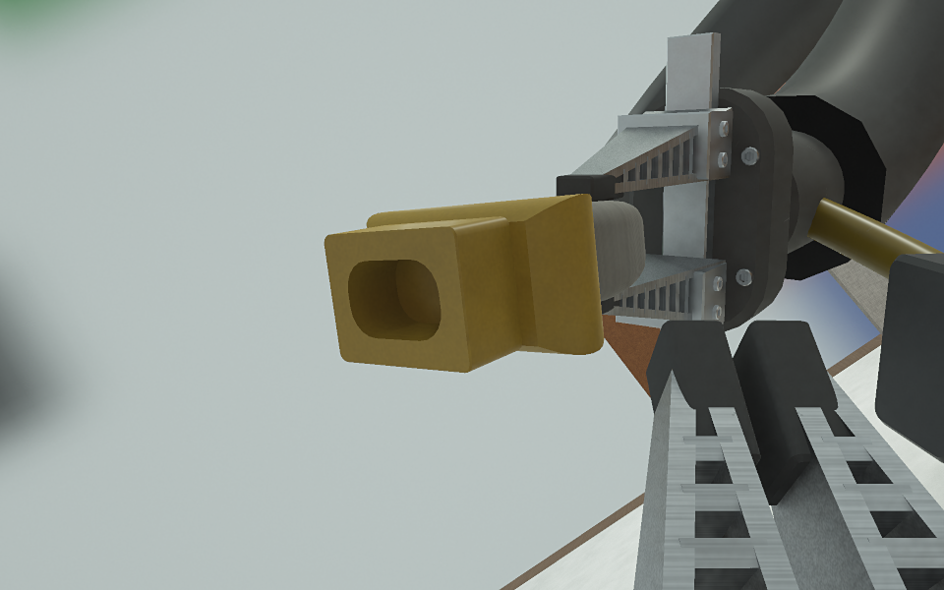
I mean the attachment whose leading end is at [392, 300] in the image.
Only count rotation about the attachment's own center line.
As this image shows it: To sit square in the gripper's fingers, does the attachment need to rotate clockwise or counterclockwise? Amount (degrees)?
6° clockwise
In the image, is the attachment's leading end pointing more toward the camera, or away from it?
toward
